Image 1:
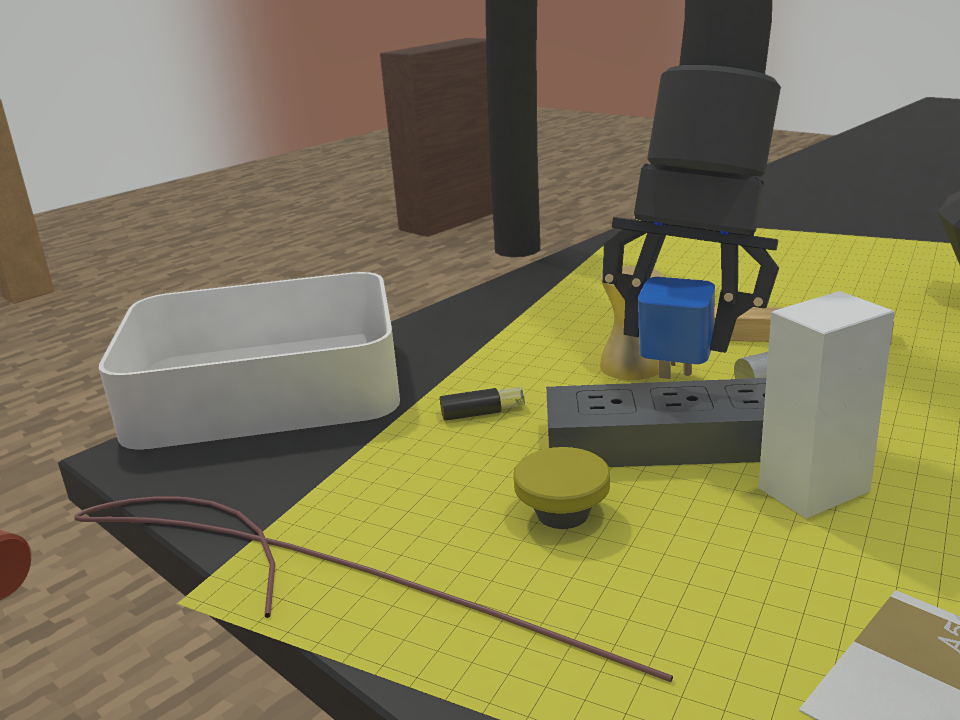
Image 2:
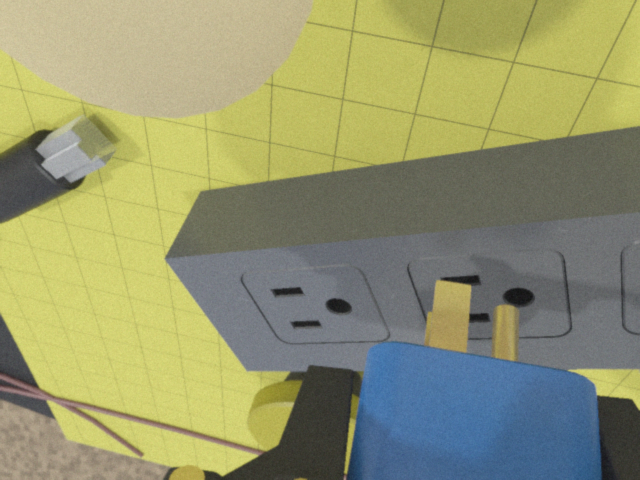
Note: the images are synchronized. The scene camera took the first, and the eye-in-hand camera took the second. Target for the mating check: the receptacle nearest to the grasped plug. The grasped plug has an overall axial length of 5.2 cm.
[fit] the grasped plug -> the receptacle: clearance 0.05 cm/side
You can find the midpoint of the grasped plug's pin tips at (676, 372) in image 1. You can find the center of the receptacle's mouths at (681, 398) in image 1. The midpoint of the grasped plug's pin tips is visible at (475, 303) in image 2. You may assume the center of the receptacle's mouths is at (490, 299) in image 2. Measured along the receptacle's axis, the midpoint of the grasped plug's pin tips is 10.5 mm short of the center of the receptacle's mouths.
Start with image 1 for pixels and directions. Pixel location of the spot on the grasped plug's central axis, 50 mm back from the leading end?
(676, 295)

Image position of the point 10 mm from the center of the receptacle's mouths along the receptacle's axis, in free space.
(681, 382)

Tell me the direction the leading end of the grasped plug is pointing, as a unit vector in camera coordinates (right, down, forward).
[0.12, 0.82, 0.56]

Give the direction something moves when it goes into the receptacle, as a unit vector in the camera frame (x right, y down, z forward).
[0.07, 0.90, 0.42]

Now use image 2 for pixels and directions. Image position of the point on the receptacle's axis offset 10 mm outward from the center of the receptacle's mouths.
(489, 337)

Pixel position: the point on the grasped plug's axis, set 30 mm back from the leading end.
(464, 462)

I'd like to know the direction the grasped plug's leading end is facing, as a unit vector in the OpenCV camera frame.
[0.20, -0.81, 0.55]

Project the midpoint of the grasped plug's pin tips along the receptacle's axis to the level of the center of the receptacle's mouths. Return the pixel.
(476, 264)

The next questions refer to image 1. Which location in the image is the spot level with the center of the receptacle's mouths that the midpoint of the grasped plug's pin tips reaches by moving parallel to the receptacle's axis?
(676, 389)

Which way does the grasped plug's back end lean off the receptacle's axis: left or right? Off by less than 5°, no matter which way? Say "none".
none

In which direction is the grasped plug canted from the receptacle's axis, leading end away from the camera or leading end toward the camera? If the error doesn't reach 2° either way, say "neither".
away

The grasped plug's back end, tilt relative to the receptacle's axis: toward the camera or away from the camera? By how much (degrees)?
toward, 10°

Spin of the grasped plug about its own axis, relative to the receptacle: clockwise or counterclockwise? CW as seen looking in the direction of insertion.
clockwise

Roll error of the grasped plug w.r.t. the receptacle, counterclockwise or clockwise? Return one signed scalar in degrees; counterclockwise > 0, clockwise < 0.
-20

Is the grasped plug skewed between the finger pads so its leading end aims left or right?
right

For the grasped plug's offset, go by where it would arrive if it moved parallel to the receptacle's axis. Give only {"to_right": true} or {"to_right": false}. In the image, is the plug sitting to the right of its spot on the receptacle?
{"to_right": false}

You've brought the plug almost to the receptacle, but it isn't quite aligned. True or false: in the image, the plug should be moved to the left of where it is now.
False

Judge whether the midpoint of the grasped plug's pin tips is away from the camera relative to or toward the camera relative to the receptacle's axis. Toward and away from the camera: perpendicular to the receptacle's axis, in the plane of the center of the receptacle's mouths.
away

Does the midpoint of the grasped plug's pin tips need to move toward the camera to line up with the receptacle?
yes

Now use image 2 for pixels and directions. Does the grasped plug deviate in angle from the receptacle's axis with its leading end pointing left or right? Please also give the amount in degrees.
right, 1°
